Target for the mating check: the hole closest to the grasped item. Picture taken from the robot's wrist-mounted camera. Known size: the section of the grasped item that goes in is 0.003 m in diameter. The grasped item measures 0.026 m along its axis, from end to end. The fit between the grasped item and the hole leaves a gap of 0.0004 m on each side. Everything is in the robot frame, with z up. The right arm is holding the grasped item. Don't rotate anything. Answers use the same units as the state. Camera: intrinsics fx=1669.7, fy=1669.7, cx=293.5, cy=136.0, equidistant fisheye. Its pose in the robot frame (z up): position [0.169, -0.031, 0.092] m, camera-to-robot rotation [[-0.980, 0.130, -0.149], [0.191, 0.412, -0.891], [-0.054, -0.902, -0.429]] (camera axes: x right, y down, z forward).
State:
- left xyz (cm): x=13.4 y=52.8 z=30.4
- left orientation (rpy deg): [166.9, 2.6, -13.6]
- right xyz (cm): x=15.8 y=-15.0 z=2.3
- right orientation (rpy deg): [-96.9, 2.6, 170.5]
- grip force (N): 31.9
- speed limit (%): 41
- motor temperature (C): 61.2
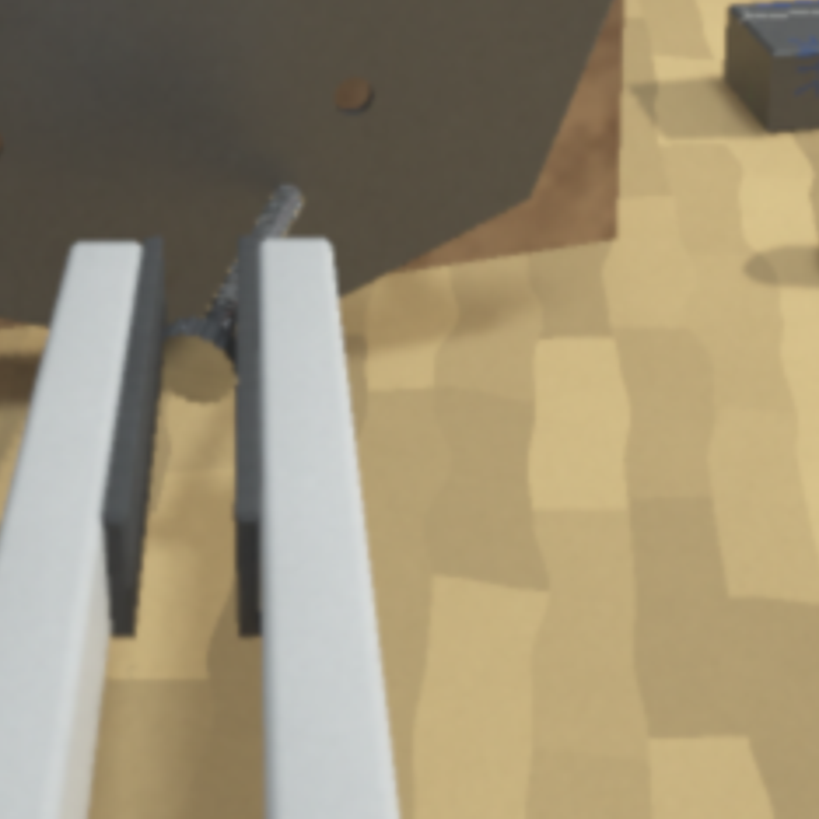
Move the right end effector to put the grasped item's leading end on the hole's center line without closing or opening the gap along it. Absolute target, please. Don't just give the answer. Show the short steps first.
Now at x=15.8 y=-15.0 z=2.3
Move by x=-0.7 y=0.0 z=0.8
x: 15.8 - 0.7 = 15.1
y: -15.0 + 0.0 = -15.0
z: 2.3 + 0.8 = 3.1
Final answer: x=15.1 y=-15.0 z=3.1
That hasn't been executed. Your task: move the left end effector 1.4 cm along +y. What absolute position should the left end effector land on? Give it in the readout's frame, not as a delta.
x=13.4 y=54.2 z=30.4
